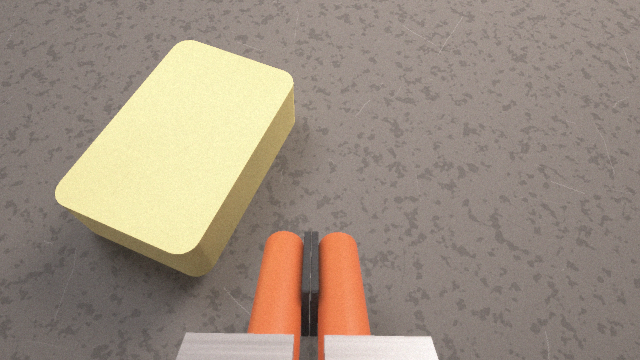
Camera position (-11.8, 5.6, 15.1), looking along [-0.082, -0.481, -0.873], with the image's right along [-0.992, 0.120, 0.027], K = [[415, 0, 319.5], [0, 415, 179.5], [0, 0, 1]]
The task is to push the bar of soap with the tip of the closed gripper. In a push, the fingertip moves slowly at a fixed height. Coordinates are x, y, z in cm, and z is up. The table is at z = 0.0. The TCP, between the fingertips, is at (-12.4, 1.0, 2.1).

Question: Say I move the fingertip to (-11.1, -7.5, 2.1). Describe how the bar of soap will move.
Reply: It slides, and turns counterclockwise by about 30° (seen from above).

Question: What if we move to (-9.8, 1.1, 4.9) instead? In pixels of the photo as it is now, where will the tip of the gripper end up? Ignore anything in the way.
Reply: (212, 225)

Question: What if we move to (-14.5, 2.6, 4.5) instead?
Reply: (398, 267)

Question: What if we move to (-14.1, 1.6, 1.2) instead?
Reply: (363, 270)

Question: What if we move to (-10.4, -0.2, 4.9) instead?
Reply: (236, 181)

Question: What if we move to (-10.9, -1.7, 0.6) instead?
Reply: (266, 199)

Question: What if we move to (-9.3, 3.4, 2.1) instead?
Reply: (214, 338)

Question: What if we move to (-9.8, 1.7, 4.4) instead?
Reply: (219, 256)

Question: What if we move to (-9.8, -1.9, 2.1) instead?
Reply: (230, 179)
